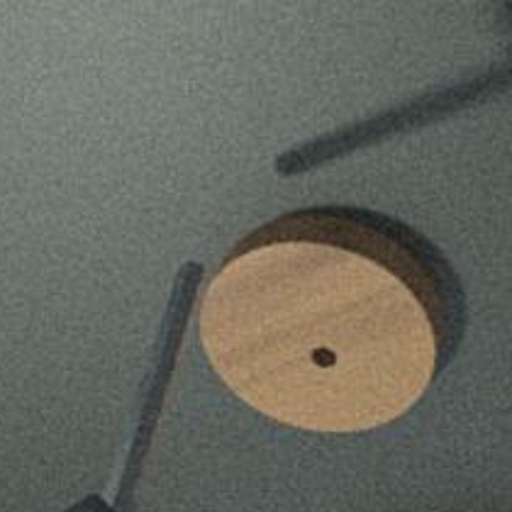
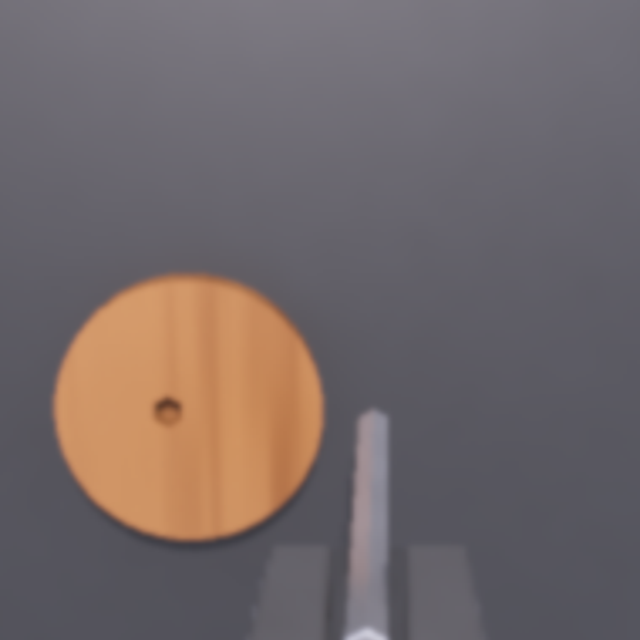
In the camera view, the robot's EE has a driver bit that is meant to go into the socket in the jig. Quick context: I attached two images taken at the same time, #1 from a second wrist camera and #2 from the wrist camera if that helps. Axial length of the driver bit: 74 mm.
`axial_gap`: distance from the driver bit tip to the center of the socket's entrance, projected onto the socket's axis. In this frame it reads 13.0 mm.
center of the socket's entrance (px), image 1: [323, 357]
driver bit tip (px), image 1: [193, 271]
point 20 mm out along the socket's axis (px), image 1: [294, 438]
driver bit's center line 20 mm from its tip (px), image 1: [165, 360]
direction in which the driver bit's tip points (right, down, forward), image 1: [0.23, -0.73, 0.64]
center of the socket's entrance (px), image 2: [167, 411]
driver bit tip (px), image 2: [373, 424]
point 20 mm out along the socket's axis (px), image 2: [158, 444]
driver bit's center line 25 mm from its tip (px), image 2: [371, 482]
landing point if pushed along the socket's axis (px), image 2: [367, 404]
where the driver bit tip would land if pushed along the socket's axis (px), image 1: [217, 223]
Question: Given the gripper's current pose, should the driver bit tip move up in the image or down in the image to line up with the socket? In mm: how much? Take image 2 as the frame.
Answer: down, 0.5 mm
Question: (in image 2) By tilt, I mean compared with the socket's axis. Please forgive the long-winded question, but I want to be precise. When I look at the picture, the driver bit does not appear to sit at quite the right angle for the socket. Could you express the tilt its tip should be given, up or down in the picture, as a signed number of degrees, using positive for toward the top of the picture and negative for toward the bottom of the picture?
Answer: -3°
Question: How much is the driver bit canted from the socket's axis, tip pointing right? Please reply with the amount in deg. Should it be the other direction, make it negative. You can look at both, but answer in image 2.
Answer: 5
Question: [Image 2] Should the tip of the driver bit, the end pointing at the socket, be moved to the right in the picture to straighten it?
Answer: No
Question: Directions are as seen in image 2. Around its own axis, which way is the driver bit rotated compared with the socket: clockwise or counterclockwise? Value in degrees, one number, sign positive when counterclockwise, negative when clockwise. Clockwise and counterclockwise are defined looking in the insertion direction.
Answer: 1
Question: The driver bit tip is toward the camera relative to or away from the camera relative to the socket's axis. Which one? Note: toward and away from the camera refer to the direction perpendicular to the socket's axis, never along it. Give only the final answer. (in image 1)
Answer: toward
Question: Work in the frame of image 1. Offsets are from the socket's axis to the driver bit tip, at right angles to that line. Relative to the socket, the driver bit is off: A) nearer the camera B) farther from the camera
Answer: A
